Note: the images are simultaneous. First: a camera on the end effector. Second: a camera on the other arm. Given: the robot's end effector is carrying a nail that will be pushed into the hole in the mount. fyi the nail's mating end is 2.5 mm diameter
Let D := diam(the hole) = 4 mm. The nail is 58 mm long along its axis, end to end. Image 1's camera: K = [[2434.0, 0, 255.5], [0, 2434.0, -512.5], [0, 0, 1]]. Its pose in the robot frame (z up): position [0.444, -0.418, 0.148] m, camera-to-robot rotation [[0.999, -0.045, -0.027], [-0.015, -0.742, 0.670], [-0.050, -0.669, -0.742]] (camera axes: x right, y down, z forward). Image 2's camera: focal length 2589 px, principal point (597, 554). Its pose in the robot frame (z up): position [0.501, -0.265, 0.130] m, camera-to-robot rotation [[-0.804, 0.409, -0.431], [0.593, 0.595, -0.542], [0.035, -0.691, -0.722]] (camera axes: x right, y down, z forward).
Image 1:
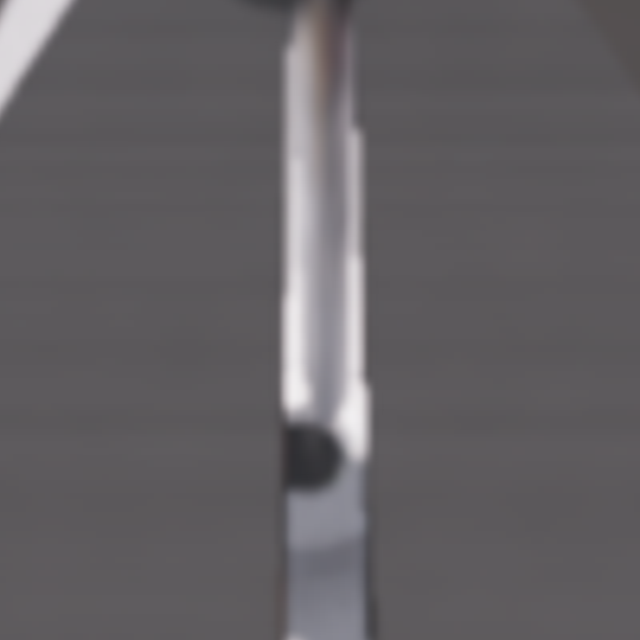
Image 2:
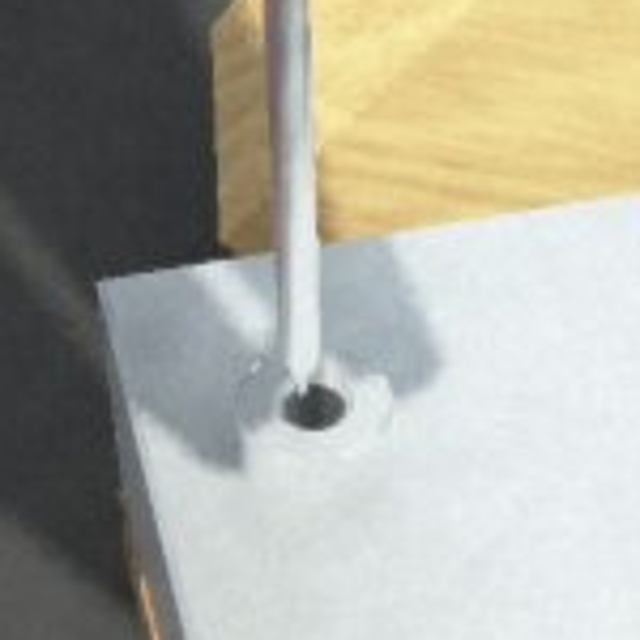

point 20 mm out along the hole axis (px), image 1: (304, 256)
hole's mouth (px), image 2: (313, 401)
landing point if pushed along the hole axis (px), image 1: (327, 443)
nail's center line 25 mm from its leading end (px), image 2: (289, 82)
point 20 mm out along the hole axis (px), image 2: (304, 163)
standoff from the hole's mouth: 1.6 mm
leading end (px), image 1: (327, 429)
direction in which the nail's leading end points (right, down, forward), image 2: [-0.06, 0.63, 0.77]
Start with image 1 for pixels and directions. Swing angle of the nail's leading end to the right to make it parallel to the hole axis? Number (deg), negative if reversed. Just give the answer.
0
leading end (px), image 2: (301, 393)
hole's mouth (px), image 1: (307, 448)
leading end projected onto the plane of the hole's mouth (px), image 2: (302, 410)
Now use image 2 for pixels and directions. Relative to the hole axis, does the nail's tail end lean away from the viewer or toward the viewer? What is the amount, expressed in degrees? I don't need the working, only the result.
0 degrees
